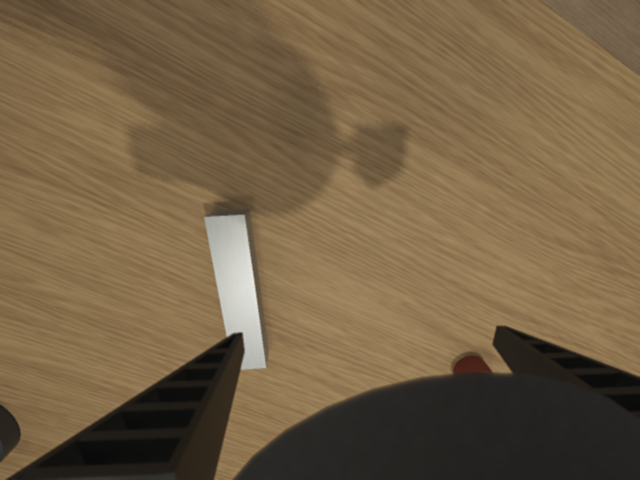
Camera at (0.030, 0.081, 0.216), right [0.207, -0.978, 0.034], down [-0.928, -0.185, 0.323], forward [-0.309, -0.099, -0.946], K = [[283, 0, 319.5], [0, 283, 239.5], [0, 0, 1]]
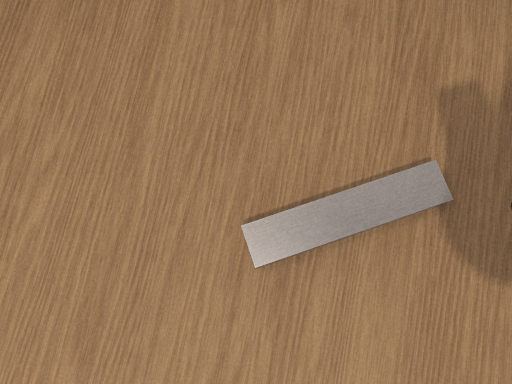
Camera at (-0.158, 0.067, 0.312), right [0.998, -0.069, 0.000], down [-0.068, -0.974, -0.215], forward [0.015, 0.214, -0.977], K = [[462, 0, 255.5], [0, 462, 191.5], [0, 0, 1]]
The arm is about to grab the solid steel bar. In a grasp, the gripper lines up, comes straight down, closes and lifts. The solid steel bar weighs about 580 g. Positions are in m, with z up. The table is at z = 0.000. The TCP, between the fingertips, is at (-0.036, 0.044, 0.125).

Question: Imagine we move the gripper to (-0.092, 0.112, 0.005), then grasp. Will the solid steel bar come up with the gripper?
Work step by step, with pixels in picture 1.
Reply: Open fingertips: (184, 288) and (303, 286)
Their height above the table: 0.005 m
Way in: clear.
The fingers overlap it by 0.014 m from their tips.
Width at the pads: 0.028 m
Once gripped, the pads press on it head-on.
Weight: about 580 g
Center of mass: (241, 293), 0.003 m horizontally from the middle of where it's gripped
The pads can hold that.
Answer: Yes.

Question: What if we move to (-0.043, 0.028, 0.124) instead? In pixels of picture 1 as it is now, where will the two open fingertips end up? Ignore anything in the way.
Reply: (281, 360) and (519, 353)

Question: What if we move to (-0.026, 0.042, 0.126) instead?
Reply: (251, 323) and (509, 316)

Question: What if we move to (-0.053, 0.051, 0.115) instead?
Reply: (227, 355) and (449, 349)

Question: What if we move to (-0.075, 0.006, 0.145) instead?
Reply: (322, 478) and (576, 467)

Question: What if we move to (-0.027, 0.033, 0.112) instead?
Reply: (279, 307) and (507, 302)

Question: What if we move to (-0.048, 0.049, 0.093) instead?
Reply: (244, 317) and (436, 312)

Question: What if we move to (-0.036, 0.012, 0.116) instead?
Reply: (324, 338) and (548, 332)

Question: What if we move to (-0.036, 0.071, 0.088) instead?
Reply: (205, 284) and (400, 280)
